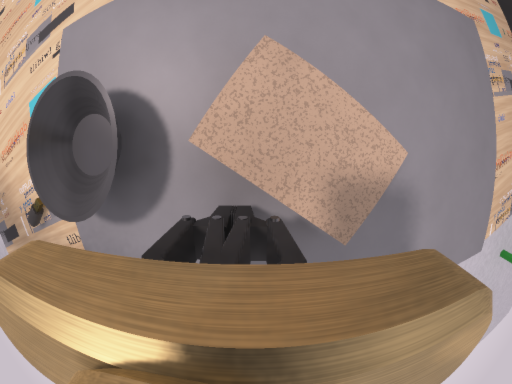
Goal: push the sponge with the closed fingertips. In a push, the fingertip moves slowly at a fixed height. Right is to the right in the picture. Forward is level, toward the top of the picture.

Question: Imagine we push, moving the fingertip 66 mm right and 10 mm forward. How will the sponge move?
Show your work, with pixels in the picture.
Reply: The push goes from [235, 219] to [337, 202].
In the picture, it goes mostly right.
The center of mass is at [305, 143].
The push's line passes below the center of mass.
Pushing right, below the center of mass, turns it counterclockwise.
Answer: It slides, and turns counterclockwise by about 25° (seen from above).

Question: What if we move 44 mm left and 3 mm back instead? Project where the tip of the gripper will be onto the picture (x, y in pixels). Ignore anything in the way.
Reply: [169, 222]

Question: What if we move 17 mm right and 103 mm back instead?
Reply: [260, 330]

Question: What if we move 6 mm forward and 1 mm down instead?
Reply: [234, 210]

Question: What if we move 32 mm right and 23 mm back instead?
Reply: [284, 251]
